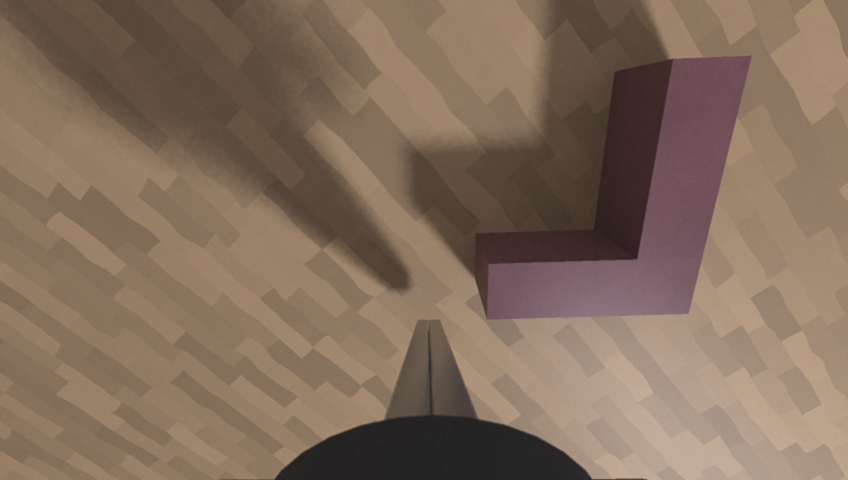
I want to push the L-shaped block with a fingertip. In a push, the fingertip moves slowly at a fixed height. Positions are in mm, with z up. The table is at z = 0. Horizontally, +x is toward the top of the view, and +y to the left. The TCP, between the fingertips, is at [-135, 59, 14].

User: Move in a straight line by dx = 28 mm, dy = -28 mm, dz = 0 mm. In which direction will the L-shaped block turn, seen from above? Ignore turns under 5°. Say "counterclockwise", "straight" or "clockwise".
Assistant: straight

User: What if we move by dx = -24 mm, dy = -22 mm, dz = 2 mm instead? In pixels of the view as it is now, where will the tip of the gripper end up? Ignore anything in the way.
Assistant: [477, 377]

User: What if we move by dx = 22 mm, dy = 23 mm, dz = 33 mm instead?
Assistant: [356, 327]

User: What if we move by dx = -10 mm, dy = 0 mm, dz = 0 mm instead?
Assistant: [428, 348]

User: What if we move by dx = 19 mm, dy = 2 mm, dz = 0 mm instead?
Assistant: [424, 288]

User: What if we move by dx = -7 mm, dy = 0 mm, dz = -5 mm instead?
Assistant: [429, 335]
